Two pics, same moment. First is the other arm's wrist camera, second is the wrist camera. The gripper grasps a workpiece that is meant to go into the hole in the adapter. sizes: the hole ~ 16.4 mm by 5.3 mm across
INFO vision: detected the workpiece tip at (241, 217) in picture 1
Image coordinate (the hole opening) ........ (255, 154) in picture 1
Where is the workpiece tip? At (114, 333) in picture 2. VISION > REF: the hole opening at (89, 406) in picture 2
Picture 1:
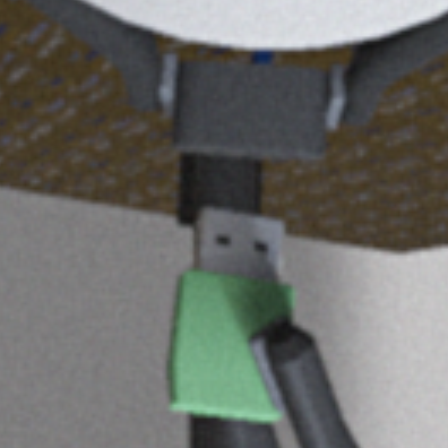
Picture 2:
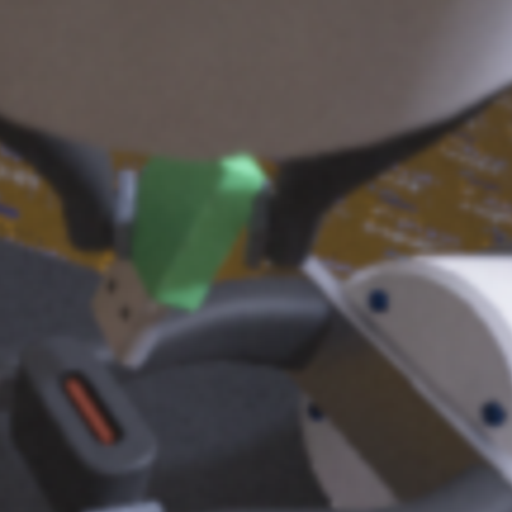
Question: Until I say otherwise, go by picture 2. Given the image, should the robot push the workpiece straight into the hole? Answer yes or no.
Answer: No. Swing the workpiece's back end 16° to the left and 13° nearer to the camera, pivoting on its leading end. Roll it 14° anticlockwise, as seen from its back end. Move the workpiece 1 mm to the left and 3 mm nearer to the camera. Then slide it straight in.
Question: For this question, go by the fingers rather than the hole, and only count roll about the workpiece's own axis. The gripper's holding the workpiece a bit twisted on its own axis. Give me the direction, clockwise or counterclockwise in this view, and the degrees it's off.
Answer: Counterclockwise, 24°
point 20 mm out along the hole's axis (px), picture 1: (248, 262)
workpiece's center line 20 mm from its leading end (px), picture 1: (232, 328)
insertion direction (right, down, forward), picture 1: [0.07, -0.98, 0.17]
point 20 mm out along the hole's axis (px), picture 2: (110, 304)
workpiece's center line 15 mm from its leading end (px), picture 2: (160, 251)
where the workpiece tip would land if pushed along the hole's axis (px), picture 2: (102, 392)
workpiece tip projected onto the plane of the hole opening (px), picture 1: (245, 152)
